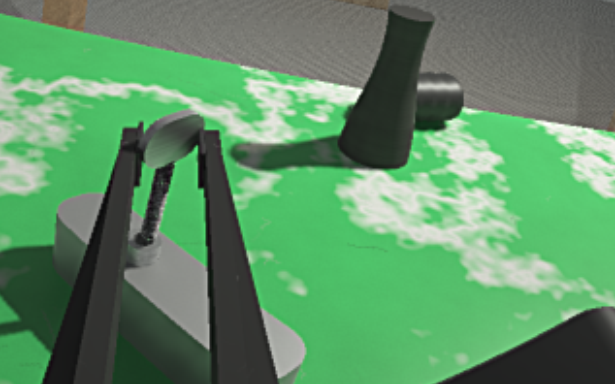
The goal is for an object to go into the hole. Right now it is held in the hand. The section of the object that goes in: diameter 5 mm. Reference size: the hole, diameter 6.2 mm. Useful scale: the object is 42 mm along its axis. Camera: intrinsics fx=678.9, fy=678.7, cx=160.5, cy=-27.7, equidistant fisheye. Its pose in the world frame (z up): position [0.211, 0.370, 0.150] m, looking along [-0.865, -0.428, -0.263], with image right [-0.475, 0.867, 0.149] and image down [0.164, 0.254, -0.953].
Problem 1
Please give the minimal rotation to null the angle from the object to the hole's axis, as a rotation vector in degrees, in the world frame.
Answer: [4, -4, 0]
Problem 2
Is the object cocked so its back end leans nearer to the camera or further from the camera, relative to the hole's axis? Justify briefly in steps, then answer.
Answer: If it were straight, the object would be seen about 53° from end-on
It's seen about 48° from end-on
Its back end leans 53 - 48 = 5° nearer to the camera, so its tip points further from the camera
Final answer: Nearer
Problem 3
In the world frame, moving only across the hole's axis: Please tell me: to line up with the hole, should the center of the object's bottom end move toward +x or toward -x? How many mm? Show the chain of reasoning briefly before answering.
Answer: Move to the right ≈ -1.3 mm, along [-0.40, 0.92, 0.00]
Move further from the camera ≈ 1.1 mm, along [-0.92, -0.40, 0.00]
x: -1.3 × -0.4 + 1.1 × -0.92 = -0.5 mm
Final answer: 0.5 mm -x
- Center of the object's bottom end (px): (148, 234)
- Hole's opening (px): (143, 239)
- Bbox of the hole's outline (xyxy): [132, 232, 154, 245]
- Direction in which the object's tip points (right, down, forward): [-0.18, 0.92, 0.35]
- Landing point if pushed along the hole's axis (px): (147, 242)
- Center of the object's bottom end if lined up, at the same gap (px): (144, 231)
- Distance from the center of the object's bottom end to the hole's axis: 1.7 mm
